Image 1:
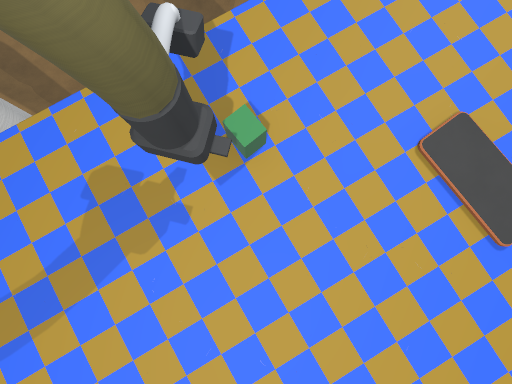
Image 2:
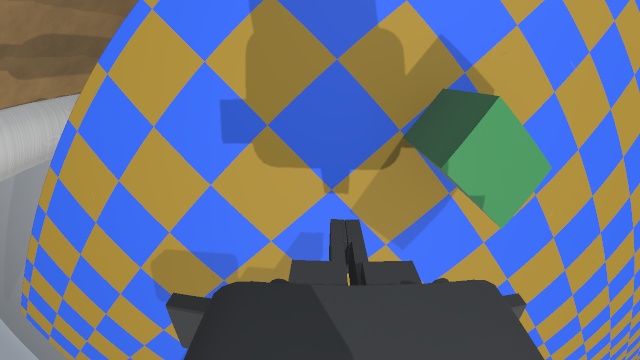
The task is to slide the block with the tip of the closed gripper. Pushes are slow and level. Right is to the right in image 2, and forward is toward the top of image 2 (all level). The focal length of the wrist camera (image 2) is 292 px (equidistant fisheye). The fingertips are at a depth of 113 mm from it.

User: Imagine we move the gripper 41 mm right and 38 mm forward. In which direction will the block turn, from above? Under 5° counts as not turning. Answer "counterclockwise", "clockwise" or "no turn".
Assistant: clockwise
